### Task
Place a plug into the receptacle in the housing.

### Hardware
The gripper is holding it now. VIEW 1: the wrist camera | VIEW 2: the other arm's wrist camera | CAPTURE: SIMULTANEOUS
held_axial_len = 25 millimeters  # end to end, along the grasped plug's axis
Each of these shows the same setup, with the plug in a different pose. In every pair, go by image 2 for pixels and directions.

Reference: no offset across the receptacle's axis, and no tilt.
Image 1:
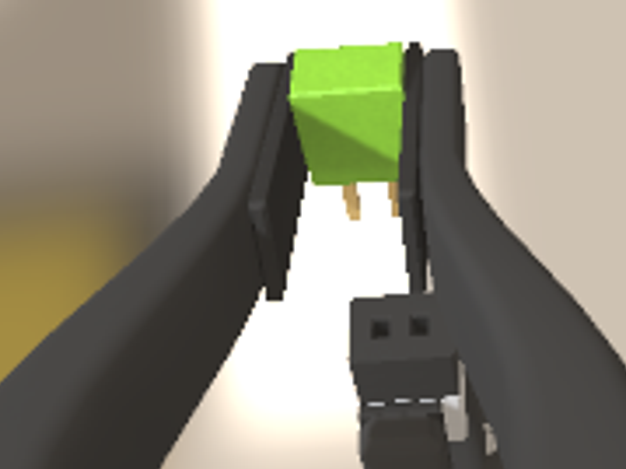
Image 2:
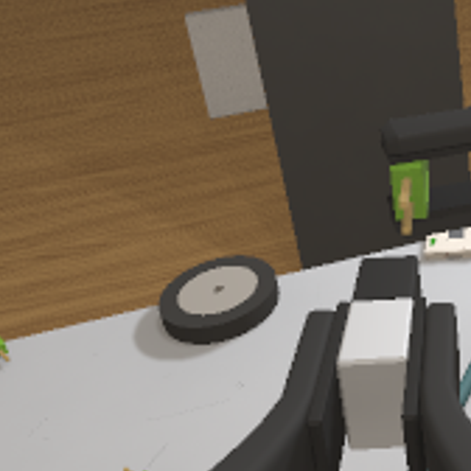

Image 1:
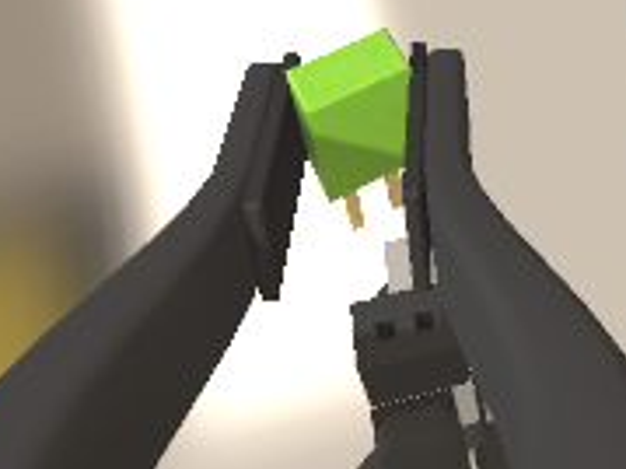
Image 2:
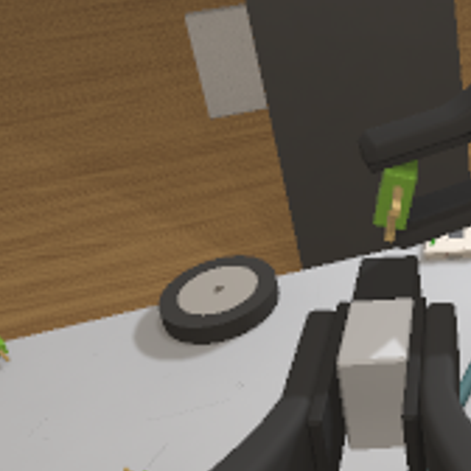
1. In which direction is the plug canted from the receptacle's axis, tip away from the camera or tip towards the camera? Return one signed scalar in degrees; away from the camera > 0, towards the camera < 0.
-2

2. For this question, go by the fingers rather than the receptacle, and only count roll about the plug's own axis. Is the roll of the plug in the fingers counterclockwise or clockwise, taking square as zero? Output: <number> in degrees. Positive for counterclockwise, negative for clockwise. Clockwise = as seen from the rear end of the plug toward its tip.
26

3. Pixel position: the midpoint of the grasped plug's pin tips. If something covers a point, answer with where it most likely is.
[392, 225]

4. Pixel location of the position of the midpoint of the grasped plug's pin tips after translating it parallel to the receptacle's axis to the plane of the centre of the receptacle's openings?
[379, 297]

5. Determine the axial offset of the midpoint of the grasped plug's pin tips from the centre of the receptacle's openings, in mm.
23 mm

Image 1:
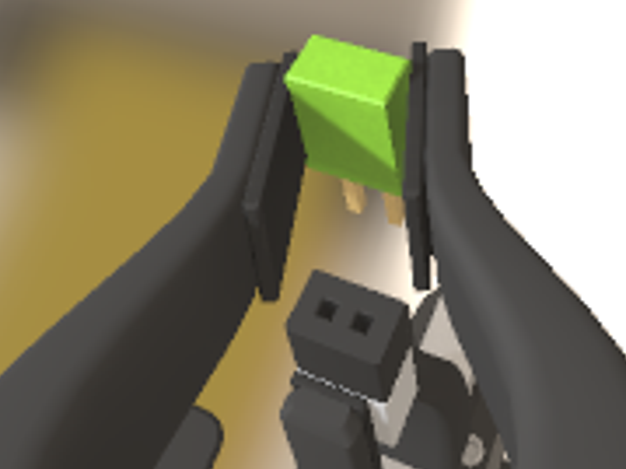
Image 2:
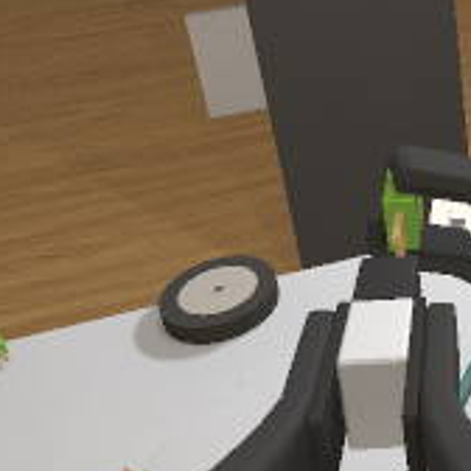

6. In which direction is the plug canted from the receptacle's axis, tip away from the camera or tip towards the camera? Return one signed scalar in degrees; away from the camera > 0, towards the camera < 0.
2

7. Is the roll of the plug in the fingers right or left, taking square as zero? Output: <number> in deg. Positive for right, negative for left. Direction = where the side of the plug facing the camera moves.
-23

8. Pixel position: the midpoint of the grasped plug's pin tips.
[397, 253]

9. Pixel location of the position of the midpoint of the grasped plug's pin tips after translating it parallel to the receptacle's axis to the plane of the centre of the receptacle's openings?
[385, 332]

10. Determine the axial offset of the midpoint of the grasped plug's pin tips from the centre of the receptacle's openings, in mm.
24 mm

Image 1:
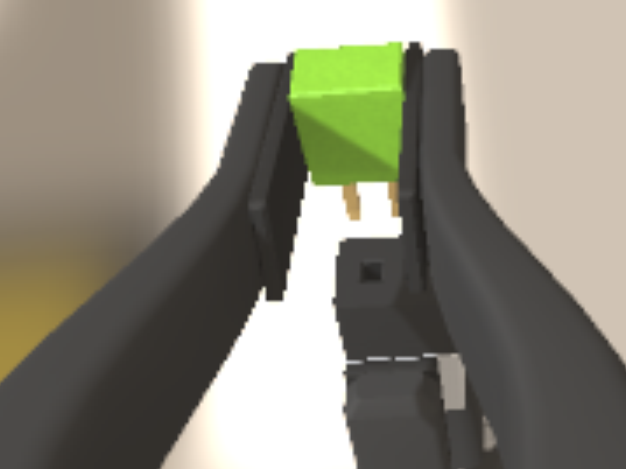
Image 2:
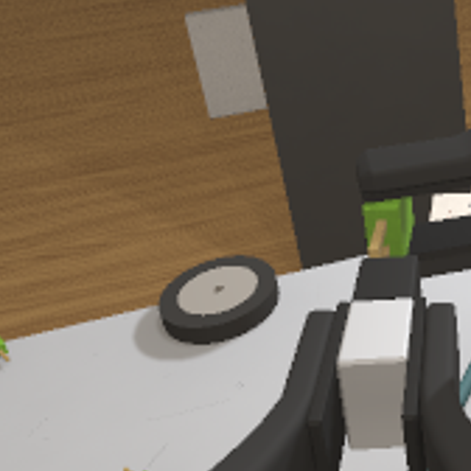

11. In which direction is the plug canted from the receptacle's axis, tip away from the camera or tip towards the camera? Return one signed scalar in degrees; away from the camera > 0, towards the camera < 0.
1

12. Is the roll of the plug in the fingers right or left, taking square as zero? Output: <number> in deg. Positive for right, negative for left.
0

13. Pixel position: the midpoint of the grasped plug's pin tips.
[375, 268]

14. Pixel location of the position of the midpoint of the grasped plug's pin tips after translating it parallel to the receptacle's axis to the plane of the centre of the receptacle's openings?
[371, 289]

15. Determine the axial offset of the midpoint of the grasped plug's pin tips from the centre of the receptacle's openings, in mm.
6 mm

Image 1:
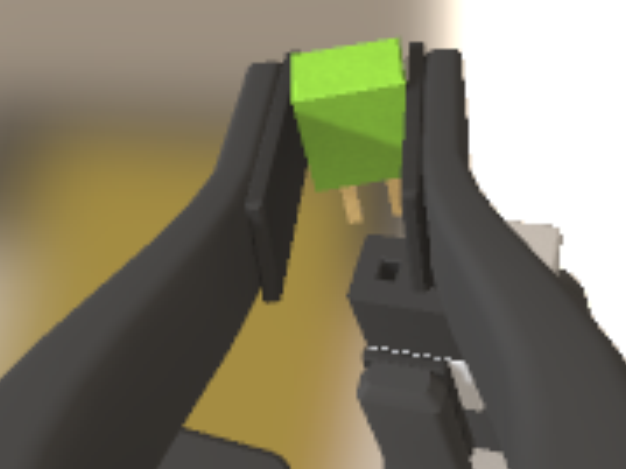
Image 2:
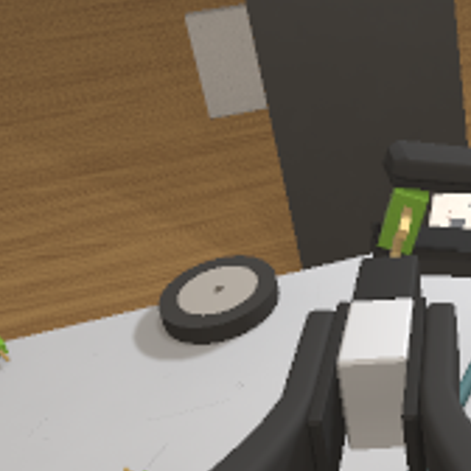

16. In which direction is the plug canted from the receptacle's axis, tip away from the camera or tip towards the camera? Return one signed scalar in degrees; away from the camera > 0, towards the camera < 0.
-5

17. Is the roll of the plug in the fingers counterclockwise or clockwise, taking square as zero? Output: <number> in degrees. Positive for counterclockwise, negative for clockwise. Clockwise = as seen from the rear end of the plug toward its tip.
7

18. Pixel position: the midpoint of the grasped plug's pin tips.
[398, 247]

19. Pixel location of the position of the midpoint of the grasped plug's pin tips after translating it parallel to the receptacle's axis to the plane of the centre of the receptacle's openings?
[392, 287]

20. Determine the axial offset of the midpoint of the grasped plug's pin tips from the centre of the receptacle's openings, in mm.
12 mm

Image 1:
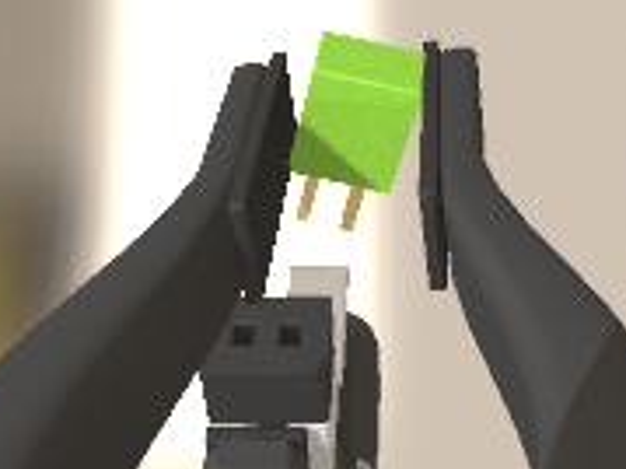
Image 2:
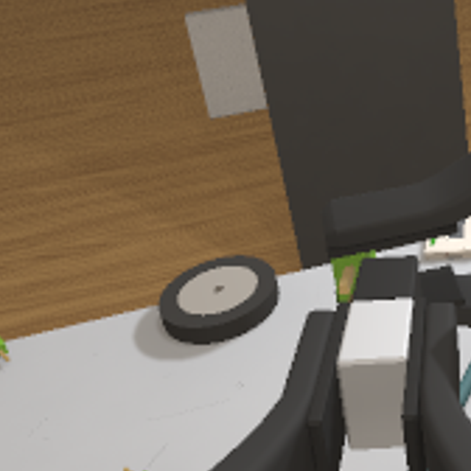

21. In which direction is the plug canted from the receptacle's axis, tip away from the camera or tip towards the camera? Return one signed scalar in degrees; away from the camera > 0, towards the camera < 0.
-13

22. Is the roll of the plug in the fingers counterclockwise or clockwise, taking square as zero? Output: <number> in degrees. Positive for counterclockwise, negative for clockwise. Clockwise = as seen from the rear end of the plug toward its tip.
-4

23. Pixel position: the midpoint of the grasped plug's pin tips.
[346, 304]

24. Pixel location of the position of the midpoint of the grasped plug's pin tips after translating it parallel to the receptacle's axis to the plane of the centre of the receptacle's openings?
[340, 331]

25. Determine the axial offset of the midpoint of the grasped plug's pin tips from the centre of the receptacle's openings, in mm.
7 mm
